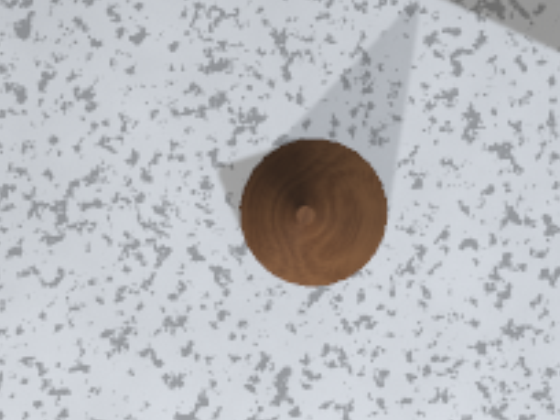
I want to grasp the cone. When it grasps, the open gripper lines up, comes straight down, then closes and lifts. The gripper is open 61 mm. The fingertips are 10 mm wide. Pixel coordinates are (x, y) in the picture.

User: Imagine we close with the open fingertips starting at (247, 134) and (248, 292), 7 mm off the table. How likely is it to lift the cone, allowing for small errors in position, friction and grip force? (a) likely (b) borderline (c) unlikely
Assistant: c
